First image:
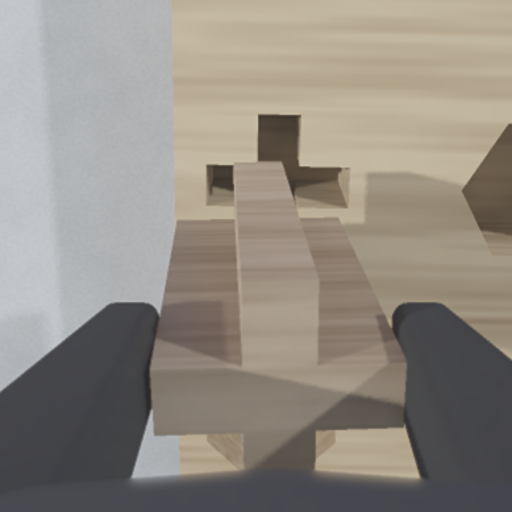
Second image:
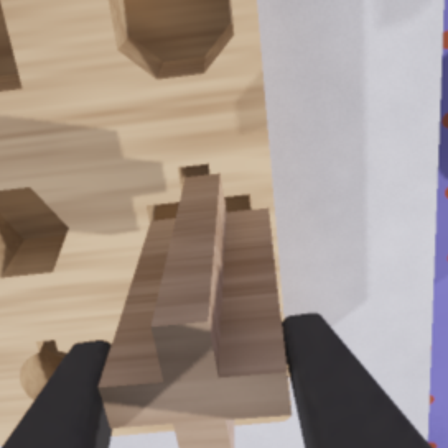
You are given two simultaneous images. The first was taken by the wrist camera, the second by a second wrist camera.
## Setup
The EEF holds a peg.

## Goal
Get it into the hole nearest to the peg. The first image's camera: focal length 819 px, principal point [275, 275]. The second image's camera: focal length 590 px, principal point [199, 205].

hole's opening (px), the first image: [277, 186]
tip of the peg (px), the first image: [258, 240]
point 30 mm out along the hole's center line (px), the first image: [280, 228]
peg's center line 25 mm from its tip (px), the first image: [264, 289]
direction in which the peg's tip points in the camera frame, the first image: [-0.06, -0.35, 0.94]
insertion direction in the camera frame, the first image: [-0.01, -0.34, 0.94]
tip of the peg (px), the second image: [211, 229]
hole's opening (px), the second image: [199, 213]
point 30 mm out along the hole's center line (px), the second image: [198, 264]
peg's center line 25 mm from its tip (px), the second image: [206, 281]
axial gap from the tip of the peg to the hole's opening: 21.8 mm
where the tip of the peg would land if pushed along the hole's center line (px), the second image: [211, 196]
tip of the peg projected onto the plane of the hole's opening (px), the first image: [258, 209]

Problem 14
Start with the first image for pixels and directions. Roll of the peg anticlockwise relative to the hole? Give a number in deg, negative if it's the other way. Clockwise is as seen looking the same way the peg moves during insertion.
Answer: +1

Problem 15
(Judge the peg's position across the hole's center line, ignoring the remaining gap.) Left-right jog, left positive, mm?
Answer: -4.1 mm

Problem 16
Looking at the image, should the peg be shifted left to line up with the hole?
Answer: No

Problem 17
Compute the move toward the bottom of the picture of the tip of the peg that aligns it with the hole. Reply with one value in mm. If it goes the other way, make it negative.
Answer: -5.0

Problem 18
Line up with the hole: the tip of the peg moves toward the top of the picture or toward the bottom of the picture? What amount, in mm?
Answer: 5.0 mm up

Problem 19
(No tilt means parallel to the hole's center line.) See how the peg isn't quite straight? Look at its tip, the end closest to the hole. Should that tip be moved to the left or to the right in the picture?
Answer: Right

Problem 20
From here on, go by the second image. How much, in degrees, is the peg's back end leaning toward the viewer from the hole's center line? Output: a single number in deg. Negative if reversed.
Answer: 0

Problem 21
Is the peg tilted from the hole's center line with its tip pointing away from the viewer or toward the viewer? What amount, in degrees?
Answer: 0 degrees
